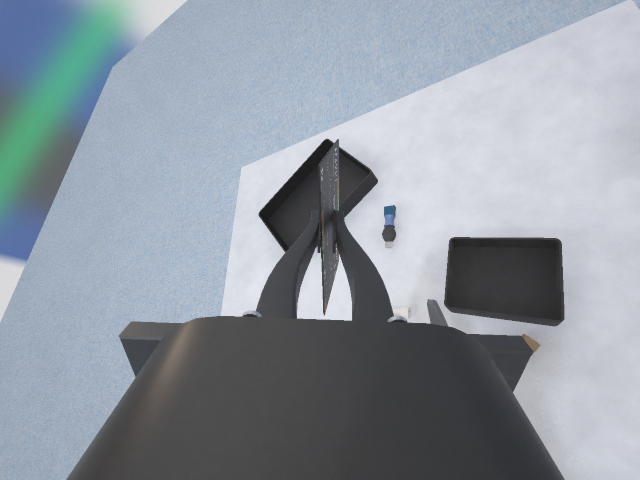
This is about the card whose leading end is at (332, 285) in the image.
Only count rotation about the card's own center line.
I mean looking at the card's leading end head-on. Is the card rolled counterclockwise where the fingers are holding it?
Yes
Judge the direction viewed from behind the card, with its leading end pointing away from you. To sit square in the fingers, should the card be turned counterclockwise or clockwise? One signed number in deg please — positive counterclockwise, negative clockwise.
10
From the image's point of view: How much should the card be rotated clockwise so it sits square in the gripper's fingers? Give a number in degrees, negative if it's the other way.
-10
